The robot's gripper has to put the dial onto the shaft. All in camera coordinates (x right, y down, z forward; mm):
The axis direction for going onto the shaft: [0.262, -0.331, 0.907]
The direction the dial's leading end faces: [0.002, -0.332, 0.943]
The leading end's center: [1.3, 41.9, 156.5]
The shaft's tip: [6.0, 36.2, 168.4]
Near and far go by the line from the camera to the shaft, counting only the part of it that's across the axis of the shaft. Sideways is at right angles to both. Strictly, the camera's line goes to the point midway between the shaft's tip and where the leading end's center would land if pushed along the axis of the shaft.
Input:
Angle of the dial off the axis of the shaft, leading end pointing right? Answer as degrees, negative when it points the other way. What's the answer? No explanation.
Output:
-14
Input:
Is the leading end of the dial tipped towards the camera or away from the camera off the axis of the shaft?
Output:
Away
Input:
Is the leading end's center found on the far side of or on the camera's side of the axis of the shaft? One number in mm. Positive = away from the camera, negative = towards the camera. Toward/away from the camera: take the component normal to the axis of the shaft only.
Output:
1.5
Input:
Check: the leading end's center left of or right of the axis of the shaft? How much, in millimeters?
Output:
Left, 0.6 mm
